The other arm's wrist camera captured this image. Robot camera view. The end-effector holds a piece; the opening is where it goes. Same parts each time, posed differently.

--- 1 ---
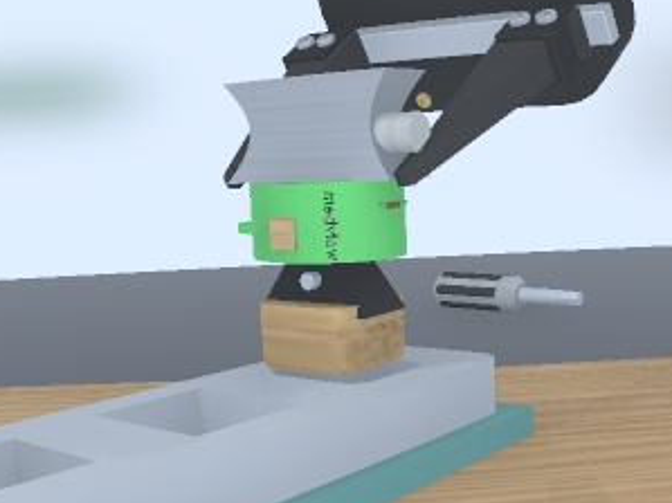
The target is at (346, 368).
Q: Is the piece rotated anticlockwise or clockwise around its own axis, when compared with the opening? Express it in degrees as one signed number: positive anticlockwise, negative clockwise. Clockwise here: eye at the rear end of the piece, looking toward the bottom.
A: 0
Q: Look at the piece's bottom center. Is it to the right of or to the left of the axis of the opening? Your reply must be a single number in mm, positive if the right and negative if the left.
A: -2.9
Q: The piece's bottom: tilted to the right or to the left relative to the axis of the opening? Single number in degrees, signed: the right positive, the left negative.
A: 1
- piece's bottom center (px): (335, 360)
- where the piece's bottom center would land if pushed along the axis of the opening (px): (335, 365)

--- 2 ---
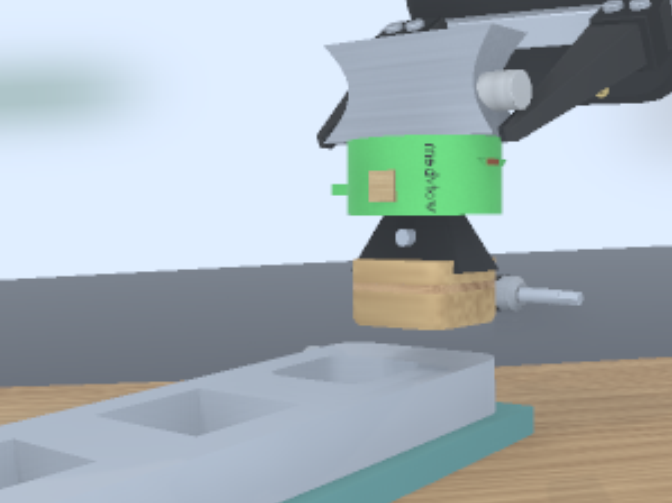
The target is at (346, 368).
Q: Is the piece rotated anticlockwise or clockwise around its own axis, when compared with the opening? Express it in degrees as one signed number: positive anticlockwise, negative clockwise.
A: -2
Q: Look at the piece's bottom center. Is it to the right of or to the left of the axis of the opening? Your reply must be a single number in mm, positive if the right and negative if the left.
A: 20.2
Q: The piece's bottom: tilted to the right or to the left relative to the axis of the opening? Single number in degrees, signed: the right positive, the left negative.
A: -1
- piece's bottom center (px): (424, 322)
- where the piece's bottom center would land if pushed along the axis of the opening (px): (425, 363)

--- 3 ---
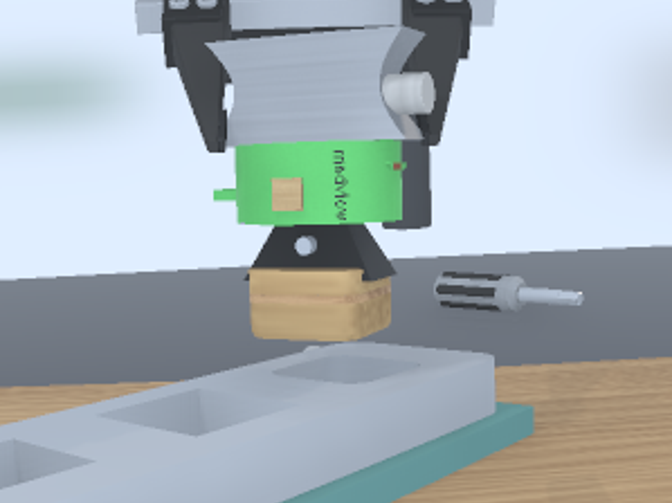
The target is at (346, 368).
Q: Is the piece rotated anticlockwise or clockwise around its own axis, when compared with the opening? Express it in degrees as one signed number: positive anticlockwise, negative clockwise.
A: 15
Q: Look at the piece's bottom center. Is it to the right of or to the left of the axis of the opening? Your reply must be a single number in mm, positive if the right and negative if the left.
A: -5.7
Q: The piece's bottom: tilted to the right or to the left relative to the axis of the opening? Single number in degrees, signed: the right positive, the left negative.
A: 0
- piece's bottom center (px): (322, 330)
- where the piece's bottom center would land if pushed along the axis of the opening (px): (324, 371)

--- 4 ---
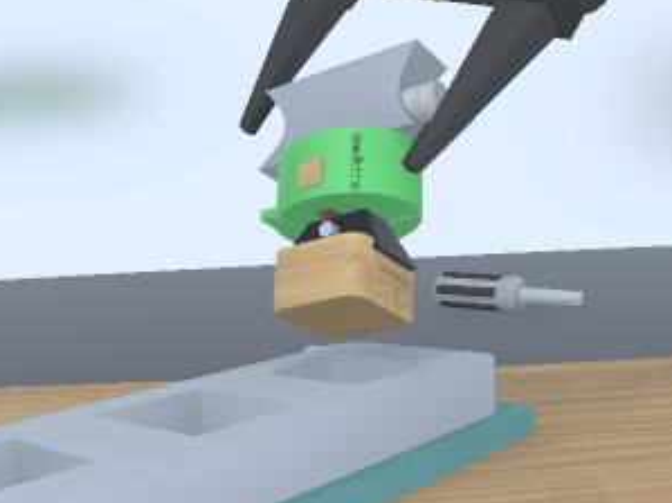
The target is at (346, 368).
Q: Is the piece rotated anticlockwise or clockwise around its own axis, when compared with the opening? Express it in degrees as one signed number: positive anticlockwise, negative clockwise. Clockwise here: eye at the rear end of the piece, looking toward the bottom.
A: 2
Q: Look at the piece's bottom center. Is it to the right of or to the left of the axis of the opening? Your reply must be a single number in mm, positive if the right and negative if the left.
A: -0.5
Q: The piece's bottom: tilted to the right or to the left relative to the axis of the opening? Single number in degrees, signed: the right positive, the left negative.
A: -4
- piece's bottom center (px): (343, 318)
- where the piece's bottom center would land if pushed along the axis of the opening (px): (344, 363)

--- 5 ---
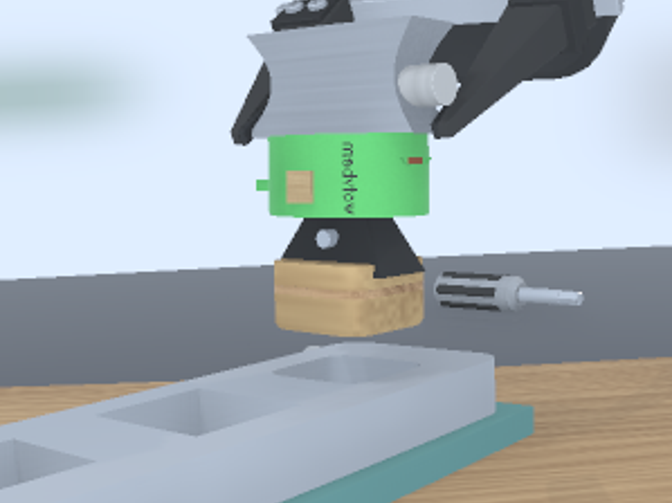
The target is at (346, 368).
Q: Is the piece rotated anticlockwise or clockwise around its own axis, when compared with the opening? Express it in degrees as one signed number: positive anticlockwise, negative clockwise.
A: -2
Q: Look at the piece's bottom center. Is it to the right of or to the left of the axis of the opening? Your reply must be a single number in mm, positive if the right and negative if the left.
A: 1.1
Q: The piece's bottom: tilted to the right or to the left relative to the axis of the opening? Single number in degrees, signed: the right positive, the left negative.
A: -1
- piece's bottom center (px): (349, 325)
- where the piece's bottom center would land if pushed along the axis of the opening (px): (351, 372)

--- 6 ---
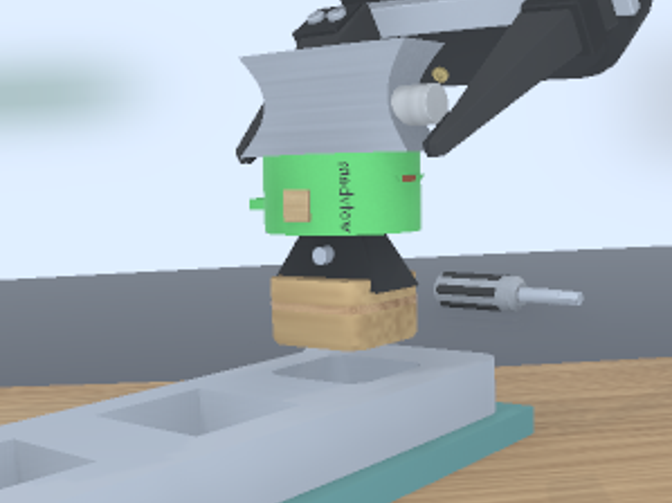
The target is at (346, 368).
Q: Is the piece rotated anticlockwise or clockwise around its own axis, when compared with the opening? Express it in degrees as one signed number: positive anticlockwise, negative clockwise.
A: 0
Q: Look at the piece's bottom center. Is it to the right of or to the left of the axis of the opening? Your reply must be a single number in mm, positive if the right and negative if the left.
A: 0.0
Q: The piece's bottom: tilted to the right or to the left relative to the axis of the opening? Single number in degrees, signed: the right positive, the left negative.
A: 0
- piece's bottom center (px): (345, 339)
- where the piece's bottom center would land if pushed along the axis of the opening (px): (346, 368)

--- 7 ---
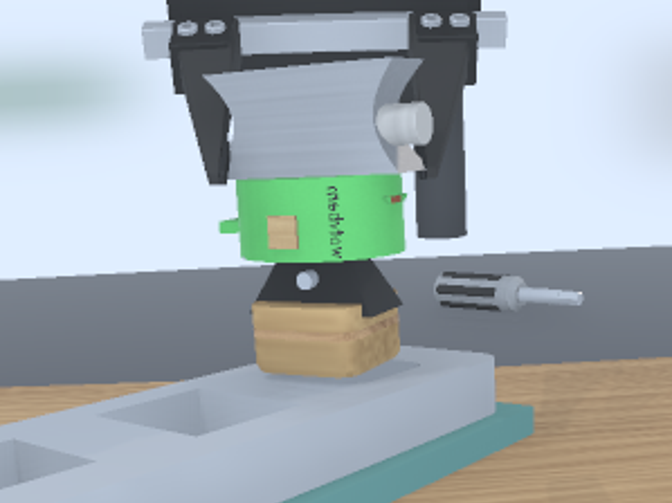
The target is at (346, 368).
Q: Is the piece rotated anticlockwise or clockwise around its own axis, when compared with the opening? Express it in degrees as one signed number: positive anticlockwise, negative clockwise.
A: 9
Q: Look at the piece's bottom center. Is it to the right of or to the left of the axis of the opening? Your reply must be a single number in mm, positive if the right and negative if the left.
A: -4.2
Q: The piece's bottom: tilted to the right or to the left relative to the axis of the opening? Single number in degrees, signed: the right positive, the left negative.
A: 2
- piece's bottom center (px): (329, 362)
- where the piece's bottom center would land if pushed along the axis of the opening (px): (330, 373)

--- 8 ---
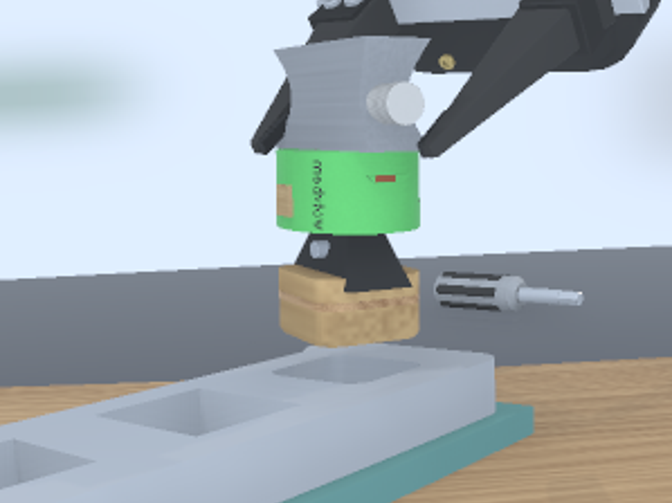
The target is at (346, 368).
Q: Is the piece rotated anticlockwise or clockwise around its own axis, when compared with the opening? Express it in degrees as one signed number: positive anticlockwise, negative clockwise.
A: -25
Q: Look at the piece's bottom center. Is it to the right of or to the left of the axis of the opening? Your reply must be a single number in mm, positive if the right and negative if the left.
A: 0.8
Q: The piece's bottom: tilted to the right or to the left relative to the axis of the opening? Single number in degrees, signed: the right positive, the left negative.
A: -1
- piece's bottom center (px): (348, 332)
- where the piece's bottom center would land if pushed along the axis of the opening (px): (349, 366)
